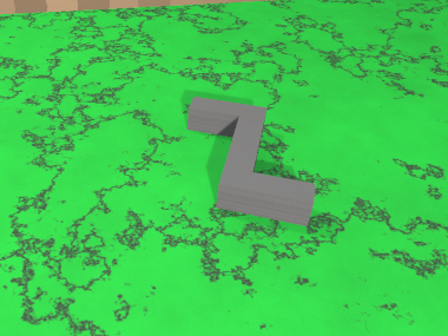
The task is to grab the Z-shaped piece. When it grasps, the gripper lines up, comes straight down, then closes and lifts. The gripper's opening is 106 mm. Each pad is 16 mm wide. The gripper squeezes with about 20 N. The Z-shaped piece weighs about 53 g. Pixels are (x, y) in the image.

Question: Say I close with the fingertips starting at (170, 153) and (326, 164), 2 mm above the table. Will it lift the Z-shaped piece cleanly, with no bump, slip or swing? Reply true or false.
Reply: true
